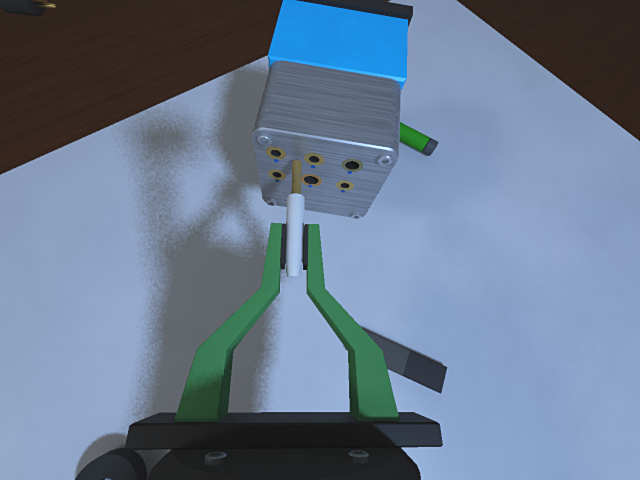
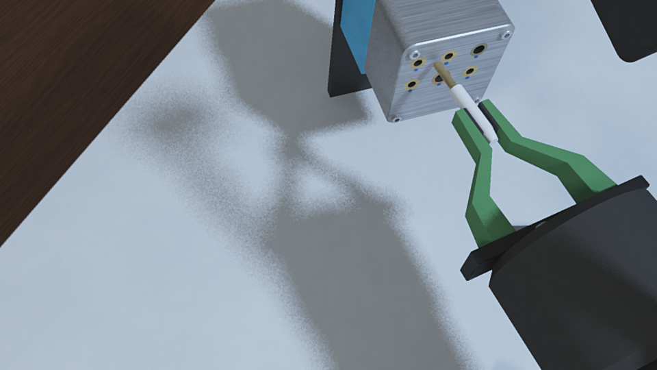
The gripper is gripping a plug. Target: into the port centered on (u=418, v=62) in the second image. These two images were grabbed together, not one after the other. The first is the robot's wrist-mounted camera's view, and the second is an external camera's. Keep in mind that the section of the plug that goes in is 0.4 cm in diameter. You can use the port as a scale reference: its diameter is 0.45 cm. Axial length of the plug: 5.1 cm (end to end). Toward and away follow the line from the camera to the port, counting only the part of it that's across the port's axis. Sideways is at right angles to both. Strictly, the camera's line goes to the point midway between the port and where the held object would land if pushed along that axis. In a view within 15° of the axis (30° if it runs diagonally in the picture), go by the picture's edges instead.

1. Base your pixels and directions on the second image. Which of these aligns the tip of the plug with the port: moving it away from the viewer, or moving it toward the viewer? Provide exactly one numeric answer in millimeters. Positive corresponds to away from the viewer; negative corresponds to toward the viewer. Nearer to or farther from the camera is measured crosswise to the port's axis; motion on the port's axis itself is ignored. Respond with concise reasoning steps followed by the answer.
The second image: tip at [436, 63], port at [418, 62]
The first image: tip at [297, 161], port at [275, 153]
Let g be the gap along the axis, d the offset away from the second image's camera, and s the offset to the right in the second image
s ≈ 7.6 mm
In the second image it looks 4.4 mm out along the axis: 0.83 g + 0.55 d - 0.01 s = 4.4
In the first image it looks 9.5 mm across the axis (right is positive): 0.61 d + 0.79 s = 9.5
Solving: g = 1.6 mm, d = 5.7 mm
Final answer: -5.7
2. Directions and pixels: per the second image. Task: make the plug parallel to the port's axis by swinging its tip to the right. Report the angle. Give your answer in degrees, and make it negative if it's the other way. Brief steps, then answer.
Tip at [436, 63]
50 mm back along its center line: [492, 140]
If it were straight, that would be at [479, 145]
The difference has a component of 14.4 px to the right
At about 2.29 px/mm, that's 14.4 / 2.29 = 6.3 mm
Its back end leans asin(6.3 / 50) = 7° that way, so its tip points to the left
Final answer: +7
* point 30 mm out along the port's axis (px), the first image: [262, 215]
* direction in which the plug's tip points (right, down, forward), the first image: [0.01, -0.92, 0.39]
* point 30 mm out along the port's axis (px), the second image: [442, 111]
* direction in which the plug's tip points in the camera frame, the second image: [-0.42, -0.79, 0.45]
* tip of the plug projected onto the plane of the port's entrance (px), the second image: [434, 61]
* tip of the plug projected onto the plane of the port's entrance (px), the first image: [297, 158]
